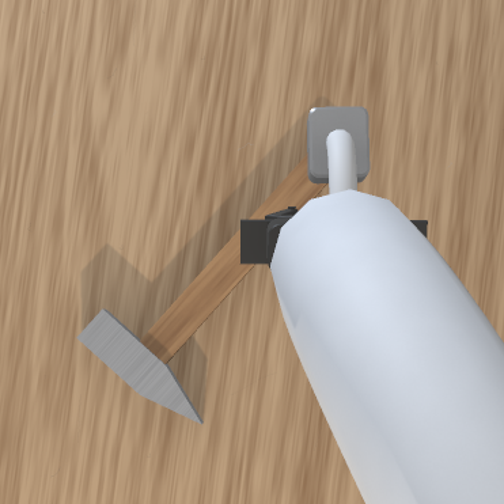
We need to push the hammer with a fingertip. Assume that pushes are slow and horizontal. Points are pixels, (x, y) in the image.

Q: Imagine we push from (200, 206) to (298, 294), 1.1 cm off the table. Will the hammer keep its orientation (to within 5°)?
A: No.
